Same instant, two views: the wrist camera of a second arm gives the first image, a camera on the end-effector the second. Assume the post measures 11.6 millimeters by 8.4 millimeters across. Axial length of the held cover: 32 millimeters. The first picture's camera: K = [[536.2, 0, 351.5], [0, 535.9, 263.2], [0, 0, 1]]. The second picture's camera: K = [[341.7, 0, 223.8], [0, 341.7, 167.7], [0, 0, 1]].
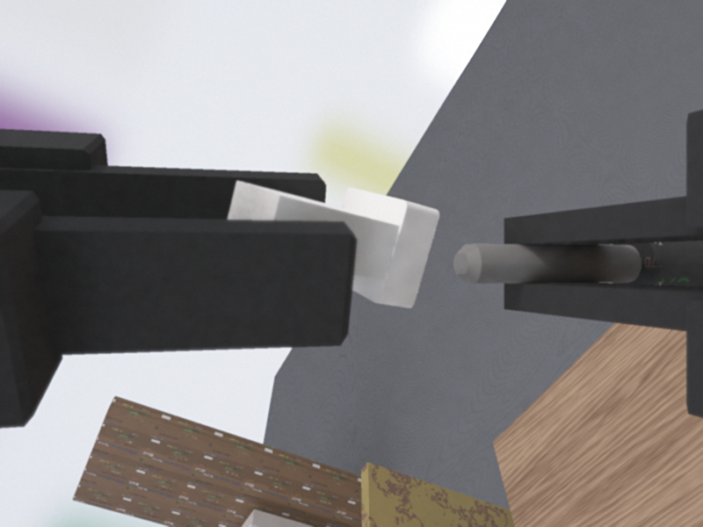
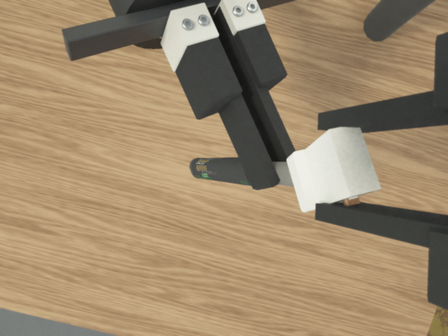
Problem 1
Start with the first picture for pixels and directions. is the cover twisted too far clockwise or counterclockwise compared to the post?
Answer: clockwise
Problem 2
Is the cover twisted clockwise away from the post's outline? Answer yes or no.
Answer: Yes
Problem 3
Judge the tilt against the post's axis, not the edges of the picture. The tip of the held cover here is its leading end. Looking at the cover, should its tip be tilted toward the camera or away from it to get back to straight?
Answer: toward
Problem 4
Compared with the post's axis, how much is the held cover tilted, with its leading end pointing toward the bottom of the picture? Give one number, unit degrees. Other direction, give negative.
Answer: 10
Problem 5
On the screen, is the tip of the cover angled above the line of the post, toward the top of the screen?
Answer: No
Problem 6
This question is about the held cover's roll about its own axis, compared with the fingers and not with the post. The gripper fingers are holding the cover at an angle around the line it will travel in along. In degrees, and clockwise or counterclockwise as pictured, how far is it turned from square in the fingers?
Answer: 14 degrees, counterclockwise
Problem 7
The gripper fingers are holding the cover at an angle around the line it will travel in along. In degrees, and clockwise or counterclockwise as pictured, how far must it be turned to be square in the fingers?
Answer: 14 degrees, clockwise
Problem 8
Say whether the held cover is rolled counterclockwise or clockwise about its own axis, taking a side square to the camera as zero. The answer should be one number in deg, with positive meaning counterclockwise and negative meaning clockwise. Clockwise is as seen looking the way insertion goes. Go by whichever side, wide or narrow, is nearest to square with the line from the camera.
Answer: -5
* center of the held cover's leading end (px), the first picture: (394, 248)
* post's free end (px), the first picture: (460, 263)
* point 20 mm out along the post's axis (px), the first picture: (369, 263)
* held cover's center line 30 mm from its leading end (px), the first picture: (261, 218)
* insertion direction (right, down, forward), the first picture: [0.98, 0.00, 0.21]
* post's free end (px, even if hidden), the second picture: (300, 174)
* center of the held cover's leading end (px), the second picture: (316, 179)
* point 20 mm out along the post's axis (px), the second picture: (331, 176)
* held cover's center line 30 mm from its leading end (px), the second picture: (351, 160)
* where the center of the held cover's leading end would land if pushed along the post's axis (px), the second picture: (294, 178)
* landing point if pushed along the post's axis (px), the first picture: (460, 248)
